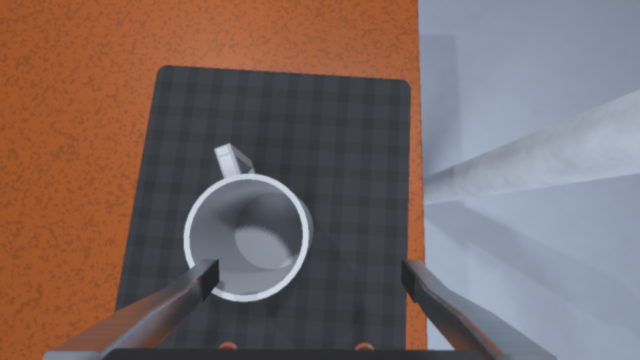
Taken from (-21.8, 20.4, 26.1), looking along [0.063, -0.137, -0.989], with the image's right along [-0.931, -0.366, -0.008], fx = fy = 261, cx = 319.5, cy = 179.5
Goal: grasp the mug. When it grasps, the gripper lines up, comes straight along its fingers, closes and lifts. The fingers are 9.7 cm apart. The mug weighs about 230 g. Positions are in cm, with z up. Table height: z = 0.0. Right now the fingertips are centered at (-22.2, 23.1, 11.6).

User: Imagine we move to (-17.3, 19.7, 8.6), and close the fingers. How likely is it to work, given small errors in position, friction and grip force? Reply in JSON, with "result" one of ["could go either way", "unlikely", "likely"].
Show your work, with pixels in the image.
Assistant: Open fingertips: (192, 186) and (335, 186)
Their height above the table: 8.6 cm
Way in: clear.
The fingers overlap it by 0.8 cm from their tips.
They meet a corner or a slope.
That's too steep for friction to hold.
Answer: {"result": "unlikely"}
